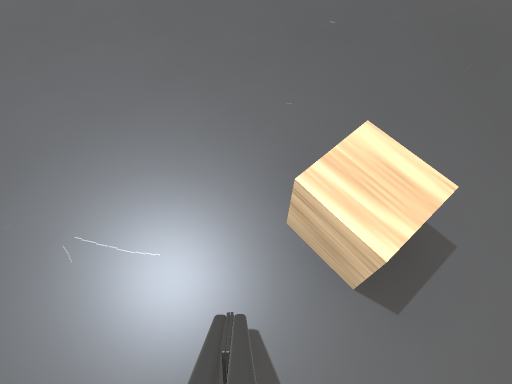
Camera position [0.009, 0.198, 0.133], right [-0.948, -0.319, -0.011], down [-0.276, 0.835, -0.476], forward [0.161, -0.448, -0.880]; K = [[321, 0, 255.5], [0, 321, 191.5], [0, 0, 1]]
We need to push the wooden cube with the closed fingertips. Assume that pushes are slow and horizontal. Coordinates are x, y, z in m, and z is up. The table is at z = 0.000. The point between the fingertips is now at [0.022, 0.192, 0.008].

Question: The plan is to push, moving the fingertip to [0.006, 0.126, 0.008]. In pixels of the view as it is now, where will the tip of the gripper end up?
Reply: [318, 193]

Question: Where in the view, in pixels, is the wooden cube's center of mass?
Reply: [360, 207]

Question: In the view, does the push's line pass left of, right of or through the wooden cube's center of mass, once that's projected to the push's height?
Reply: Left of it

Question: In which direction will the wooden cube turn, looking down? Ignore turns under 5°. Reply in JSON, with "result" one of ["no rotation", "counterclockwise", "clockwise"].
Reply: {"result": "clockwise"}

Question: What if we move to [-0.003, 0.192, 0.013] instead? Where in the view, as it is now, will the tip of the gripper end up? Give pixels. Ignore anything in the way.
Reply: [302, 357]
